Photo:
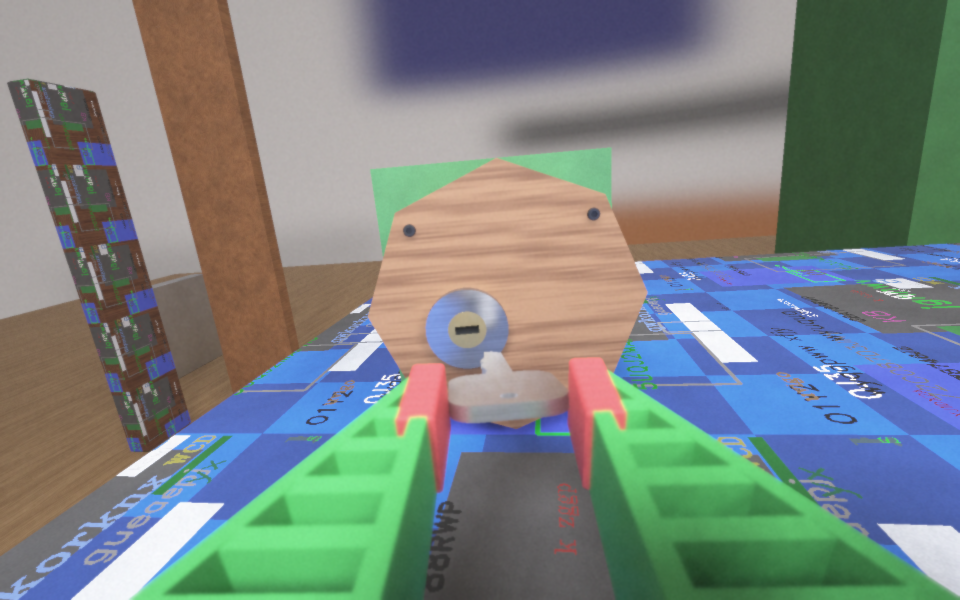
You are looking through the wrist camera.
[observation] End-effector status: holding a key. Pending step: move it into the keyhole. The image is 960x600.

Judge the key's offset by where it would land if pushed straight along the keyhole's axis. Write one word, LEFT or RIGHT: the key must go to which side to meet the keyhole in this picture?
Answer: LEFT

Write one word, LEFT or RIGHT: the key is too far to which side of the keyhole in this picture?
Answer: RIGHT

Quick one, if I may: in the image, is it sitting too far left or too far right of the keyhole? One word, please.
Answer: right

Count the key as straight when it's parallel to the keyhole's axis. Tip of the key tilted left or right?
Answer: Left

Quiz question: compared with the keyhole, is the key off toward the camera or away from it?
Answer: Away from it

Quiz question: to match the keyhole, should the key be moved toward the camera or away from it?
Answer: Toward it

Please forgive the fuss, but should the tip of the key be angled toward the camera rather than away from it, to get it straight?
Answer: Yes

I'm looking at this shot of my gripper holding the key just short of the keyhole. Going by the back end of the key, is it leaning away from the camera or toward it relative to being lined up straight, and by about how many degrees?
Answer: Toward the camera, 11°

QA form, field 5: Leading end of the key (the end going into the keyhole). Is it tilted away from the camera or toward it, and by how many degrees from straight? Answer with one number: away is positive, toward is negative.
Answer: 11°
